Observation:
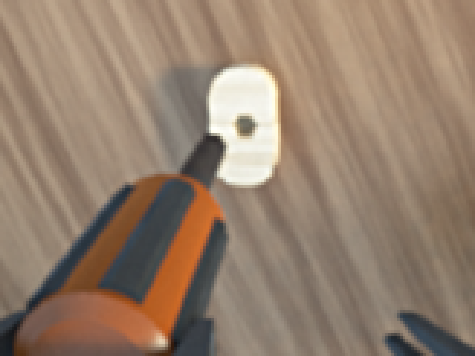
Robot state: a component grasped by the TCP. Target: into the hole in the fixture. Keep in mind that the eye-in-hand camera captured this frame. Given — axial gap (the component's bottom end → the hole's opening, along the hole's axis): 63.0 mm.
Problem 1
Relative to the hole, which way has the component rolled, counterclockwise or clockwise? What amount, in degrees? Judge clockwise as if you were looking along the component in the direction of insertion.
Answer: Unclear from this view: somewhere between 18° clockwise and 10° counterclockwise. A closer look or another angle would help.
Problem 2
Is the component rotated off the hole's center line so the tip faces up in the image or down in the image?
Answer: Down
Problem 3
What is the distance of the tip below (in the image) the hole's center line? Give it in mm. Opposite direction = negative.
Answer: -9.6
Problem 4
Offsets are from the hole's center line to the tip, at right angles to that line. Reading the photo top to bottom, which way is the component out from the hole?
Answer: Toward the top
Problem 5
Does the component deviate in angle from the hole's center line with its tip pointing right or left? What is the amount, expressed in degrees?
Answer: 3° left
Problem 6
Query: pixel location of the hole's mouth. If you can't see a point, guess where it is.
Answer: (244, 126)
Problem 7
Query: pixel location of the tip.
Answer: (213, 146)
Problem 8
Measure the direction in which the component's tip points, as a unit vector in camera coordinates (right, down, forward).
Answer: [-0.06, -0.23, 0.97]
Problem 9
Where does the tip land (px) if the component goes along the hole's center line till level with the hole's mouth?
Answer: (243, 102)
